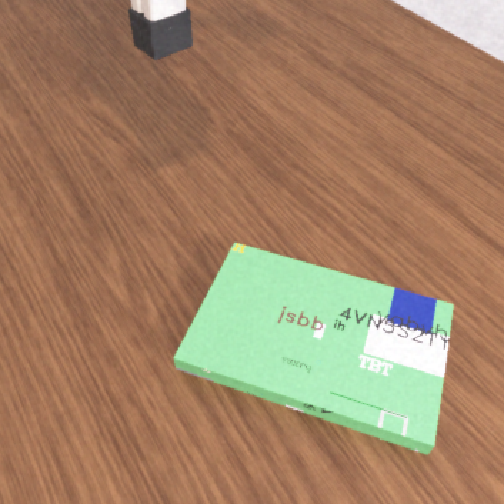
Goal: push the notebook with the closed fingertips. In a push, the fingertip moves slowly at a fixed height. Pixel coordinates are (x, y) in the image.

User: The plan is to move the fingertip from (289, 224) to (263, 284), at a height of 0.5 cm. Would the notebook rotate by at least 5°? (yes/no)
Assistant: yes
